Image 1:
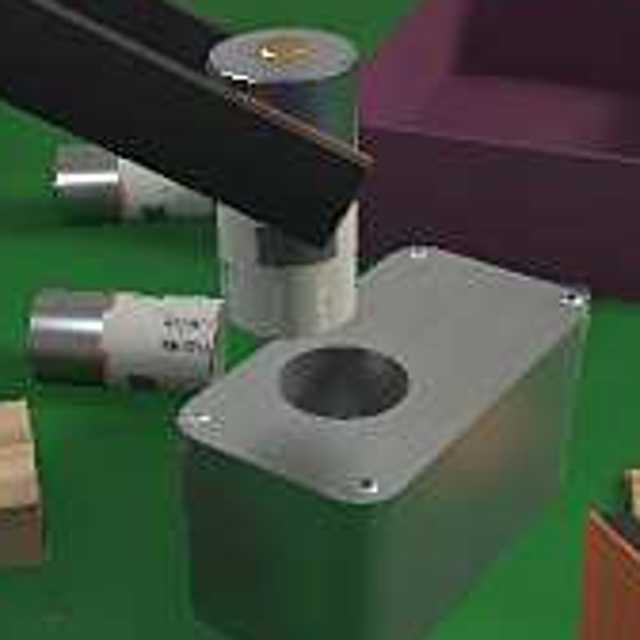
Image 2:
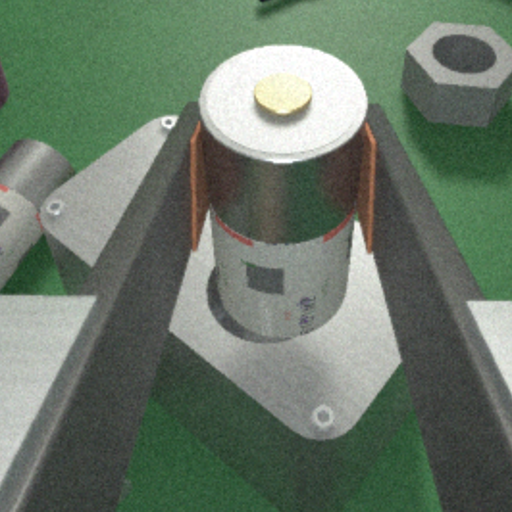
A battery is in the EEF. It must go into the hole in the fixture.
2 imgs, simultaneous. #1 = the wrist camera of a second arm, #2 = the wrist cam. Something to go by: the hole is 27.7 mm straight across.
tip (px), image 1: [289, 305]
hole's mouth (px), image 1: [343, 381]
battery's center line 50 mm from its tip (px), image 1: [282, 52]
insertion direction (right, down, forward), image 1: [0.02, 0.78, 0.62]
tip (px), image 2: [282, 279]
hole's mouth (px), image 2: [266, 288]
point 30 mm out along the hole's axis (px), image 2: [265, 205]
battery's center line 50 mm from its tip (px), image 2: [283, 97]
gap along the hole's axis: 21 mm
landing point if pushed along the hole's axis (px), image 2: [281, 333]
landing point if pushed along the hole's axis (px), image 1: [289, 392]

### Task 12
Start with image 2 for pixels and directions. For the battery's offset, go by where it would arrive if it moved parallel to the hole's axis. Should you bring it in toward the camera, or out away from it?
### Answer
Out away from it

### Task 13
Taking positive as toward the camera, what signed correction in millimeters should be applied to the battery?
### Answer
-11 mm

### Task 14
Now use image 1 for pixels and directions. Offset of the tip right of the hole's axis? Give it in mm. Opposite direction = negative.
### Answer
-11

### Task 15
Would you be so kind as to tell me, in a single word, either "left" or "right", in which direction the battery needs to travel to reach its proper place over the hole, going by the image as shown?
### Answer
right
